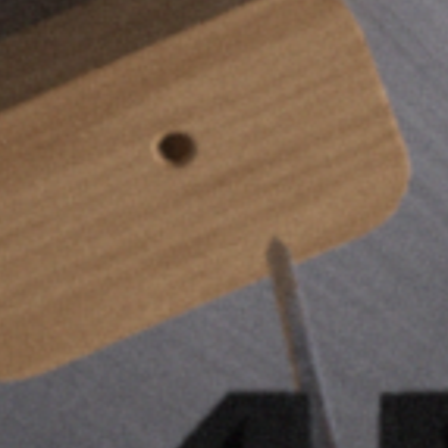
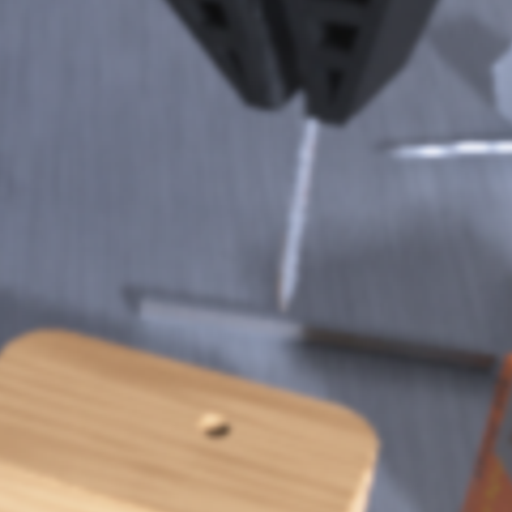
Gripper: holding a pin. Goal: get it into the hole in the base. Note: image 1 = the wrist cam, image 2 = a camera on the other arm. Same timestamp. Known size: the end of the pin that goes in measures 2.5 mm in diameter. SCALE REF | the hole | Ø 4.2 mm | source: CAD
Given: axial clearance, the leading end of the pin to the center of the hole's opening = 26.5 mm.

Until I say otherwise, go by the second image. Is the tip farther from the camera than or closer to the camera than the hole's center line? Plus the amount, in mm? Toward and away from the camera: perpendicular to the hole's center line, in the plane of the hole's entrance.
closer, 2 mm
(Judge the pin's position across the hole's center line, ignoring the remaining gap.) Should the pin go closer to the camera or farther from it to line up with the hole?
Farther
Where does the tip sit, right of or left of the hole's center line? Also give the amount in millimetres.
right, 8 mm
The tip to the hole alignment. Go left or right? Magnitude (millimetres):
left, 8 mm
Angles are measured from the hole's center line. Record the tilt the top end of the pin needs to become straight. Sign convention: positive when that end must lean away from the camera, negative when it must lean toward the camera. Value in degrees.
-5.0°
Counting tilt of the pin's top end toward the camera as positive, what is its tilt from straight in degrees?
-5.0°
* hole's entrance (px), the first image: (174, 149)
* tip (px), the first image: (274, 237)
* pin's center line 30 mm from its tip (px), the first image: (315, 413)
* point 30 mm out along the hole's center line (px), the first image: (202, 287)
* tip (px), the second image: (282, 310)
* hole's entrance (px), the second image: (215, 426)
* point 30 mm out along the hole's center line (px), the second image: (231, 277)
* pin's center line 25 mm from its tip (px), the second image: (303, 158)
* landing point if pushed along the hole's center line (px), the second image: (263, 440)
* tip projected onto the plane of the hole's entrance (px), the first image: (239, 122)
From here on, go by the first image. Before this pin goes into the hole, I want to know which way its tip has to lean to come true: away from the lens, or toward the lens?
Toward the lens
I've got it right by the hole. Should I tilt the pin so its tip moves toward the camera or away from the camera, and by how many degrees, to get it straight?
Tip toward the camera, 4.4°
